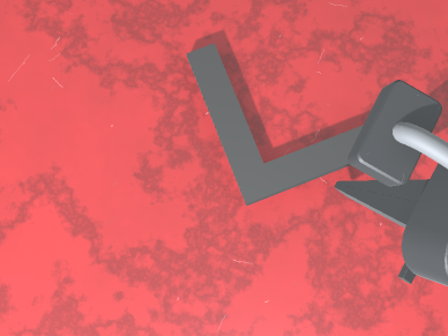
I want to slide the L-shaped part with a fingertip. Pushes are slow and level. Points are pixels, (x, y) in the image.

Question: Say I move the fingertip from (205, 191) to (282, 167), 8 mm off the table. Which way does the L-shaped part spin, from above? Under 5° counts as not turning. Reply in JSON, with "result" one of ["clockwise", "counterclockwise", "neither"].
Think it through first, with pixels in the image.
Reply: In the image, it goes mostly right.
The center of mass is at (271, 137).
The push's line passes below the center of mass.
Pushing right, below the center of mass, turns it counterclockwise.
Answer: {"result": "counterclockwise"}
